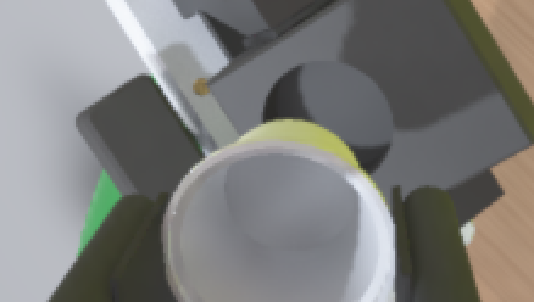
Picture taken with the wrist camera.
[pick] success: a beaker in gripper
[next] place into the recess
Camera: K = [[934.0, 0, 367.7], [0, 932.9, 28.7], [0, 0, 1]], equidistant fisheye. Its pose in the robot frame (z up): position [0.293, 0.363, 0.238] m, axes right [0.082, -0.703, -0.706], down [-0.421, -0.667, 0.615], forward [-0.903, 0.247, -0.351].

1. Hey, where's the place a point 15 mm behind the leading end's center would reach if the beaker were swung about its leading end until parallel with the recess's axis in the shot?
(267, 225)
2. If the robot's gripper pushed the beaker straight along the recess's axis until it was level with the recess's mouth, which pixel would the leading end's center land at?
(325, 134)
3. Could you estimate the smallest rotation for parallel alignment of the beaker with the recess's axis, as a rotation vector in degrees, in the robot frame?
[-6, -8, 3]
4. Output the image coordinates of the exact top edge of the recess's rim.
(326, 60)
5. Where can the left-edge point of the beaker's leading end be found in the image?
(219, 187)
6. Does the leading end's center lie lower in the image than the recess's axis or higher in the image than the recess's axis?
Lower
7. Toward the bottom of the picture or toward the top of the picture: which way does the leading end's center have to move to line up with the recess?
Up
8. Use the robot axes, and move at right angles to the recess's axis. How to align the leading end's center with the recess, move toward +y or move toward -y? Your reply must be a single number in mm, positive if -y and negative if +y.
-1
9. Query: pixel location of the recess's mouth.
(326, 125)
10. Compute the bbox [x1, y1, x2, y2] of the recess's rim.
[262, 61, 393, 187]
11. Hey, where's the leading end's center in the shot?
(290, 188)
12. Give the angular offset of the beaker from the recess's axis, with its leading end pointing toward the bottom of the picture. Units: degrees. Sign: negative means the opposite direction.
3.0
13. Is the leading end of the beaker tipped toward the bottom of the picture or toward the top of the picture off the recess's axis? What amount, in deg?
3.0° down
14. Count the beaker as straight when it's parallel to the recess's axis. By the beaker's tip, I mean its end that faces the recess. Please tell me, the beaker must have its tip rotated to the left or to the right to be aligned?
To the right.
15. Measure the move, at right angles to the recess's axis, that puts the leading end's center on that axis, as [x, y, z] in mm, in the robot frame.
[1.2, 0.9, -1.2]
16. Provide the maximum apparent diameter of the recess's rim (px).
134
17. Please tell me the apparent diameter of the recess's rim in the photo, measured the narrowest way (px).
123
